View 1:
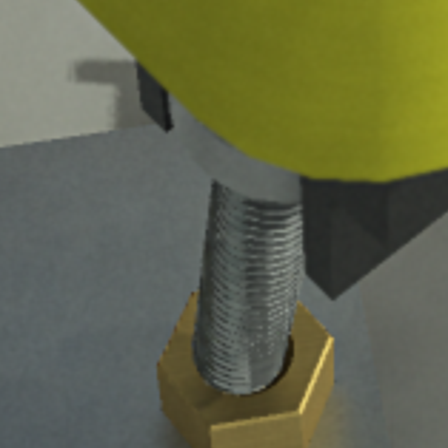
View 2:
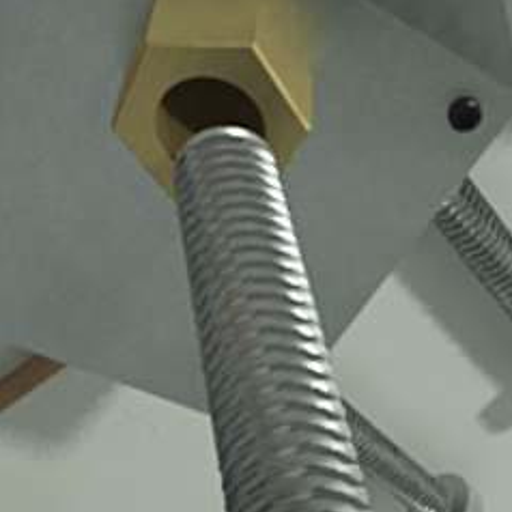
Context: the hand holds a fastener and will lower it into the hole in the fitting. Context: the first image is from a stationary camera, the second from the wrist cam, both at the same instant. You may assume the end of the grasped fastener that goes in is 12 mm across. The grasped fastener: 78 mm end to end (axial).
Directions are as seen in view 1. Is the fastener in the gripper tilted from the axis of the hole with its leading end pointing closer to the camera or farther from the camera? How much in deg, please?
9.8° farther
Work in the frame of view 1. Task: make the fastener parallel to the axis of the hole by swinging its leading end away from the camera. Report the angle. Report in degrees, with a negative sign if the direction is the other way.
-9.8
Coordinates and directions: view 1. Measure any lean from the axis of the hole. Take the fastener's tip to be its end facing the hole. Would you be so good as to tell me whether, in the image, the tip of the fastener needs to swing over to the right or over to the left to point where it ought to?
It needs to swing 5.6° over to the right.
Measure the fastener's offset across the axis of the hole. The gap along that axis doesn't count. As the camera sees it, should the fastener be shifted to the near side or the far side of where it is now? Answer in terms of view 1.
the far side
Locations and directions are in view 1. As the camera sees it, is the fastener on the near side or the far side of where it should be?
the near side
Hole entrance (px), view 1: [245, 350]
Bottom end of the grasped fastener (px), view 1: [238, 350]
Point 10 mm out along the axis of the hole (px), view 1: [241, 308]
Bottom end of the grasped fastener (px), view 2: [225, 172]
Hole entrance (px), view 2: [210, 129]
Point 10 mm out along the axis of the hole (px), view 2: [202, 181]
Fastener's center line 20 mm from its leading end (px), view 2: [250, 289]
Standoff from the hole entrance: 5 mm
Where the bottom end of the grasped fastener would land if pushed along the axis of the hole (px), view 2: [228, 147]
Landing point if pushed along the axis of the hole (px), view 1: [240, 370]
